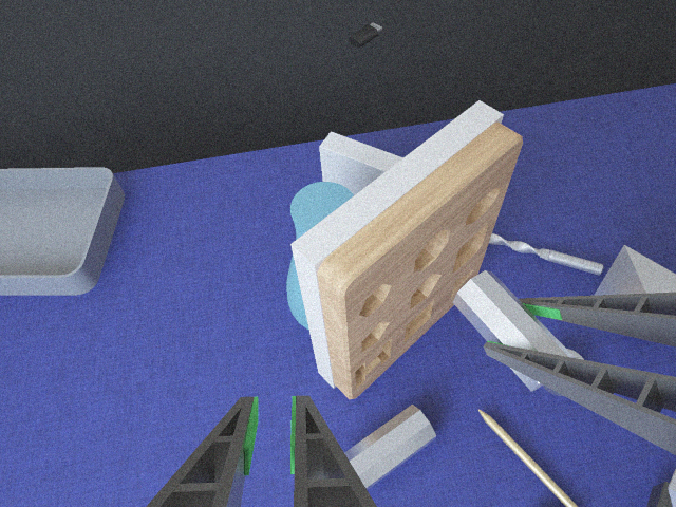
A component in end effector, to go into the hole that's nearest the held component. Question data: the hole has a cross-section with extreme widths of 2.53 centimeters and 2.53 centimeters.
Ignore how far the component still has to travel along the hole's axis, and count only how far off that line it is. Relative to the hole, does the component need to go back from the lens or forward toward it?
Forward toward the lens, 6.8 mm.

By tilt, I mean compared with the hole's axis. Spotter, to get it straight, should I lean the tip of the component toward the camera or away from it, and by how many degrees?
Toward the camera, 4°

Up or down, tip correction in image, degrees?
Down 9°

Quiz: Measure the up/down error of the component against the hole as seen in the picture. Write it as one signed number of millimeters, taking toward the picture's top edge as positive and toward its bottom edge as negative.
-1.9 mm

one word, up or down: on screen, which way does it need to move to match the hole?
up
